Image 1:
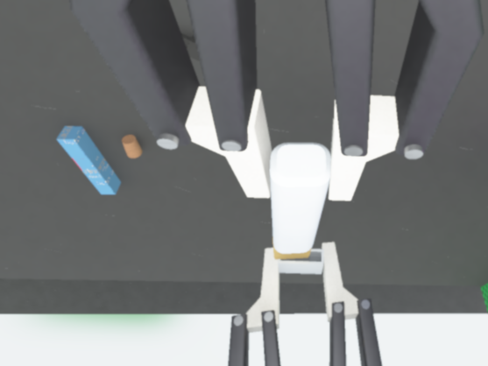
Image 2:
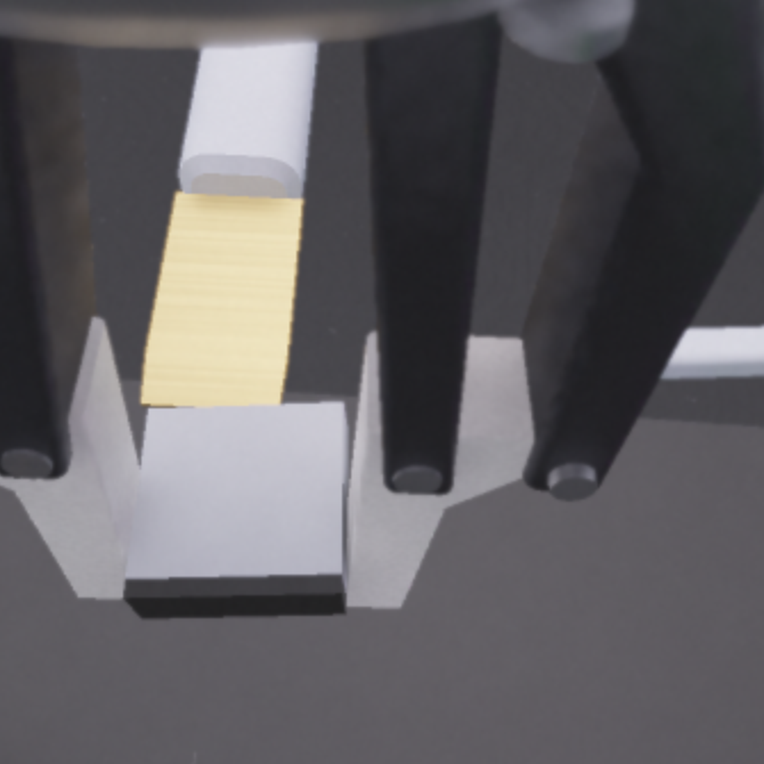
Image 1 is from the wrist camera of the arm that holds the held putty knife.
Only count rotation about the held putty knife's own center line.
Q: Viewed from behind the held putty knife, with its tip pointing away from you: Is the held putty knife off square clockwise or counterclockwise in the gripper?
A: counterclockwise

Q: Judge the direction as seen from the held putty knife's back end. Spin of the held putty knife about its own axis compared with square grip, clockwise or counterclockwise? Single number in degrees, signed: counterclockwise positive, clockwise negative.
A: 5

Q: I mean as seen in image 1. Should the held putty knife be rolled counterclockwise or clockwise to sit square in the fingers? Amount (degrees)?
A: 5° clockwise

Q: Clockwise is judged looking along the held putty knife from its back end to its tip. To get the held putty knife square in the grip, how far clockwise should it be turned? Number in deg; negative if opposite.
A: 5

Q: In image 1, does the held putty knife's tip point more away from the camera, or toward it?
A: away
